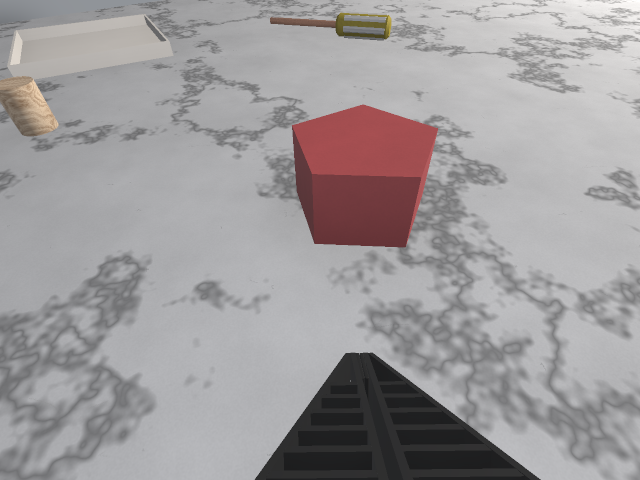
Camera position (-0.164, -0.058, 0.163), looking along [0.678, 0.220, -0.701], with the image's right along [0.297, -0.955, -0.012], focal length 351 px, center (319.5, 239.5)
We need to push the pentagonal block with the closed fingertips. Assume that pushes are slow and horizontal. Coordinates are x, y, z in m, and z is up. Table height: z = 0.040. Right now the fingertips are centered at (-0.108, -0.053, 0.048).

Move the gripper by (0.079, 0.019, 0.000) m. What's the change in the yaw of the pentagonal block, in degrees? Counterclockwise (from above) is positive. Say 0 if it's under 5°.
0
